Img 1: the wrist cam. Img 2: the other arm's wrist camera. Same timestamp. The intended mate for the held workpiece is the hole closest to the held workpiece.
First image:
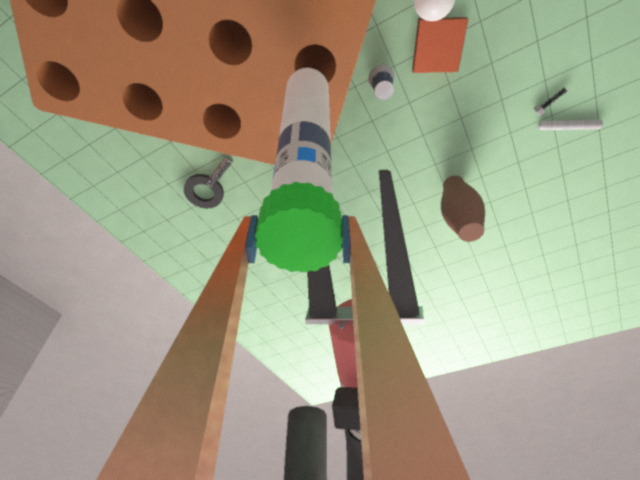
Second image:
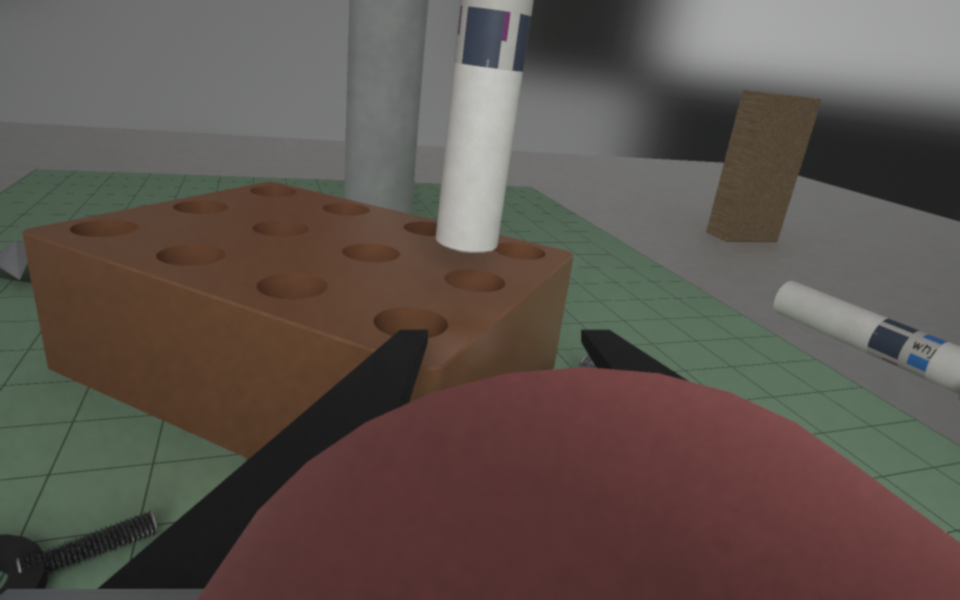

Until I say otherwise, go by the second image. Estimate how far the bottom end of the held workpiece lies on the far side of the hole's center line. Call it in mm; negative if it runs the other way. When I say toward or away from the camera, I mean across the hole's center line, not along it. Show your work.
The second image: leading end at (466, 243), hole at (474, 280)
The first image: leading end at (307, 88), hole at (315, 66)
Let g be the gap along the axis, d the offset away from the second image's camera, and s the offset to the right in the second image
s ≈ -4.9 mm
In the second image it looks 13.5 mm out along the axis: 0.93 g + 0.35 d = 13.5
In the first image it looks 12.0 mm out along the axis: 0.34 g - 0.91 d - 0.23 s = 12.0
Solving: g = 16.7 mm, d = -5.7 mm
Final answer: -5.7
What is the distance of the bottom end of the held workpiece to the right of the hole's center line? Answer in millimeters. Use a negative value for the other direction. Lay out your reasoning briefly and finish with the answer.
Leading end at (466, 243), hole at (474, 280)
Gap along the axis ≈ 16.6 mm
Pushed straight in, it lands at (462, 284)
Its miss has a component of 12.3 px left
Scale that way ≈ 2.53 px/mm
Offset = 12.3 / 2.53 = 4.9 mm
Final answer: -4.9
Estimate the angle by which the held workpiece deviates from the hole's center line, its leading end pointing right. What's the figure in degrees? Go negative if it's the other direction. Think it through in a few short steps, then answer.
Leading end at (466, 243)
50 mm back along its center line: (483, 107)
If it were straight, that would be at (480, 107)
The difference has a component of 3.0 px right
At about 2.87 px/mm, that's 3.0 / 2.87 = 1.0 mm
Its back end leans asin(1.0 / 50) = 1° that way, so its leading end points left
Final answer: -1
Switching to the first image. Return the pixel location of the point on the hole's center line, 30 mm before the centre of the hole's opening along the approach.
(313, 87)
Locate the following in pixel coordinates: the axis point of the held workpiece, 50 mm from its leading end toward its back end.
(305, 131)
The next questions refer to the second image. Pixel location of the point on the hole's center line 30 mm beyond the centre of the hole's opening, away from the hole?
(483, 207)
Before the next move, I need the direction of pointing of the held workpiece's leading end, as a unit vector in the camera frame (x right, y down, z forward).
[-0.13, 0.91, 0.39]
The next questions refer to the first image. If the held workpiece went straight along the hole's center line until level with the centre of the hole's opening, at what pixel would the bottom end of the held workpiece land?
(308, 77)
